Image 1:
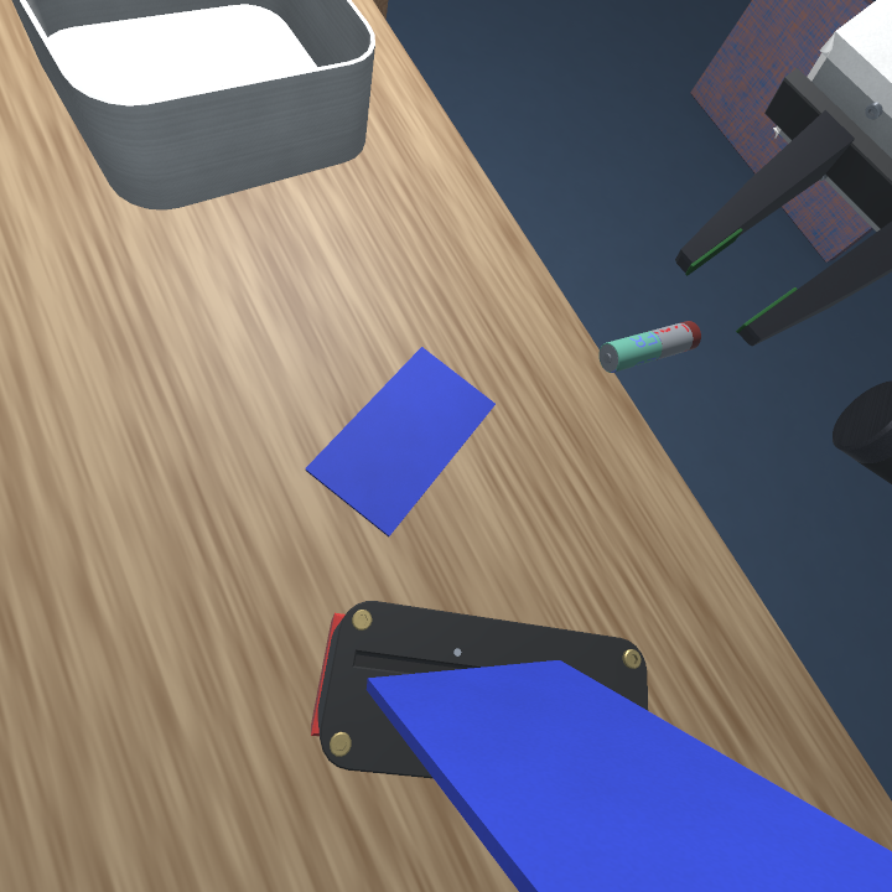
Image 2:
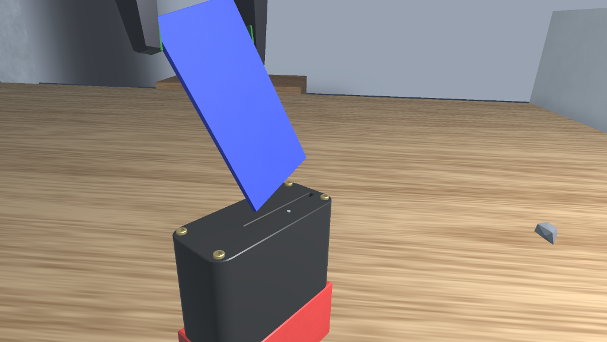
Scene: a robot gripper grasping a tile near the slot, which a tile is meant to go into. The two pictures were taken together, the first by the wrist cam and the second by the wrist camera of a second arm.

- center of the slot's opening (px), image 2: [282, 208]
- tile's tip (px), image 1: [471, 673]
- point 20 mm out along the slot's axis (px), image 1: [475, 673]
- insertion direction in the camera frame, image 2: [-0.03, 0.93, 0.37]

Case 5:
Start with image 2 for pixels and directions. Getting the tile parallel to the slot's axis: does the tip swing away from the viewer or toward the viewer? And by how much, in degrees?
0°
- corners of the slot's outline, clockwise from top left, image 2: [244, 225], [309, 192], [314, 194], [248, 228]
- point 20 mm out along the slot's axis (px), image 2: [282, 175]

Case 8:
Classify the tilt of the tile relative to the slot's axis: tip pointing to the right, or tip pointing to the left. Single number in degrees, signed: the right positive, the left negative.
25

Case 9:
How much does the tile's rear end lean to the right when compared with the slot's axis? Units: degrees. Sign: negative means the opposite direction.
-25
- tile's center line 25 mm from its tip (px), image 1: [533, 722]
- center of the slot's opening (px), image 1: [455, 672]
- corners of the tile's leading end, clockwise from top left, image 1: [367, 677], [559, 659], [558, 669], [366, 689]
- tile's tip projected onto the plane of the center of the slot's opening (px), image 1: [455, 671]
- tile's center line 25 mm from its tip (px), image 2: [262, 142]
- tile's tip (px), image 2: [282, 182]
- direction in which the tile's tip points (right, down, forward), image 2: [0.40, 0.84, 0.37]

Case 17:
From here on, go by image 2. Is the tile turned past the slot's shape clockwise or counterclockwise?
counterclockwise

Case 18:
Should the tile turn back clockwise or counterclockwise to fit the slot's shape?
clockwise
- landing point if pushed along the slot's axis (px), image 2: [282, 208]
